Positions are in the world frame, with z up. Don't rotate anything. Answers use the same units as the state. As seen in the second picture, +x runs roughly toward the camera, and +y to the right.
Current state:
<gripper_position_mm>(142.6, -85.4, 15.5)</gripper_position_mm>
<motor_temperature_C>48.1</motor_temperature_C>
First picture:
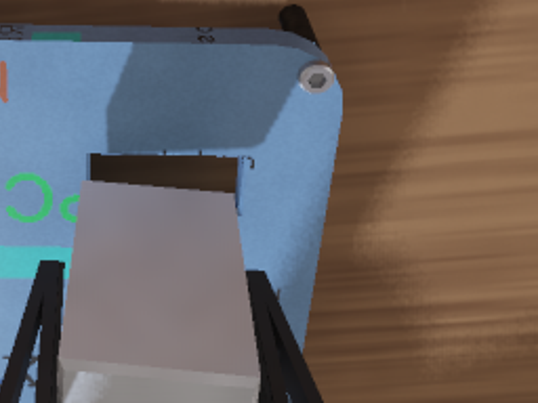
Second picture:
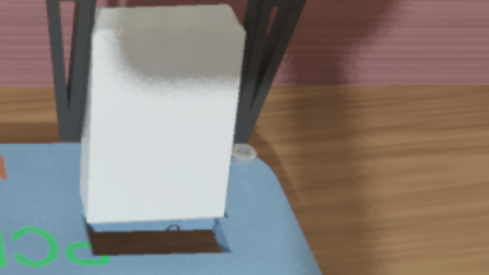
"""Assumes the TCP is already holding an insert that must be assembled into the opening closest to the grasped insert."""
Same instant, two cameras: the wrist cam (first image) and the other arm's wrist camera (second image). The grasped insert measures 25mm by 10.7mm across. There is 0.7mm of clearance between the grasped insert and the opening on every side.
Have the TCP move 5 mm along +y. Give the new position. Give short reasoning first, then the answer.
Now at (142.6, -85.4, 15.5)
Move by (0.0, 5.0, 0.0)
x: 142.6 + 0.0 = 142.6
y: -85.4 + 5.0 = -80.4
z: 15.5 + 0.0 = 15.5
Final answer: (142.6, -80.4, 15.5)
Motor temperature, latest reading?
48.1 C
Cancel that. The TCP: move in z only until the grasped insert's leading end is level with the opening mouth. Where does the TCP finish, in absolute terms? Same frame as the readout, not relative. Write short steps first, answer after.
Now at (142.6, -85.4, 15.5)
Move by (0.0, 0.0, -5.8)
x: 142.6 + 0.0 = 142.6
y: -85.4 + 0.0 = -85.4
z: 15.5 - 5.8 = 9.7
Final answer: (142.6, -85.4, 9.7)
